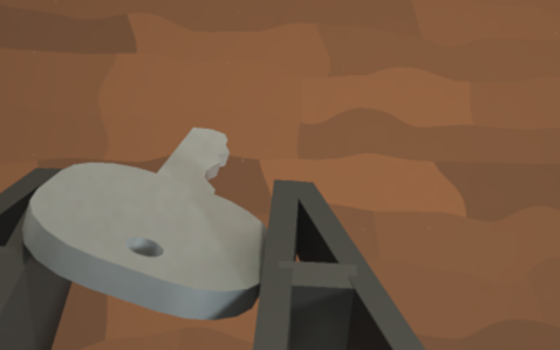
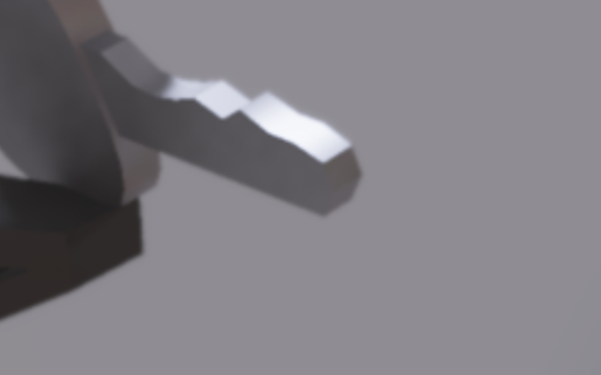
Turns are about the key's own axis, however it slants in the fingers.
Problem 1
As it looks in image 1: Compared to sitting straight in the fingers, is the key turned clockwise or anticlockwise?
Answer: clockwise
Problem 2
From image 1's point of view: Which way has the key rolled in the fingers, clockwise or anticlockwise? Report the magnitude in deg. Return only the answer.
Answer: clockwise, 18°
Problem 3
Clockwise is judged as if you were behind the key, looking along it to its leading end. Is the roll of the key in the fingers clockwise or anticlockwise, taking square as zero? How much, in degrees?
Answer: clockwise, 18°
